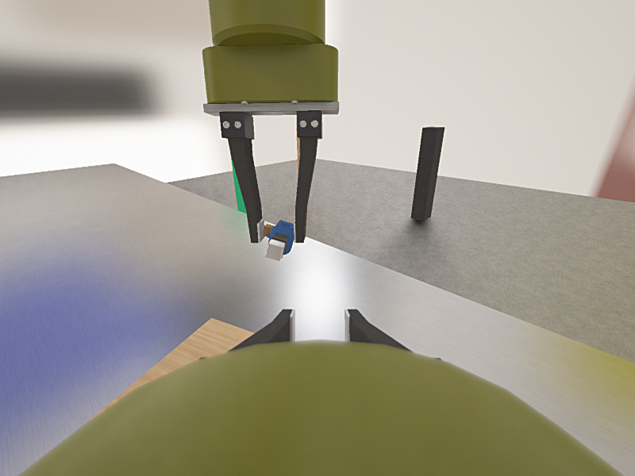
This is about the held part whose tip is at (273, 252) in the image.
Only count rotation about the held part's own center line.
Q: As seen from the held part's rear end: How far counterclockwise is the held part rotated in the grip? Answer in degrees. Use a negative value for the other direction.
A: 16

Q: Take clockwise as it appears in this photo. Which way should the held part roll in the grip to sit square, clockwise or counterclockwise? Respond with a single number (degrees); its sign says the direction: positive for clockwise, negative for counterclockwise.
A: -16

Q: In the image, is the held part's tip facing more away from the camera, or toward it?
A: Toward

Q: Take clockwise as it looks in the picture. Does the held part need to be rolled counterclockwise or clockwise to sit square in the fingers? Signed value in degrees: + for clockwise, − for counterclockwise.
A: -16

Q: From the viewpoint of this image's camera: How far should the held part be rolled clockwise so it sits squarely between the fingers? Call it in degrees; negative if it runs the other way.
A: -16
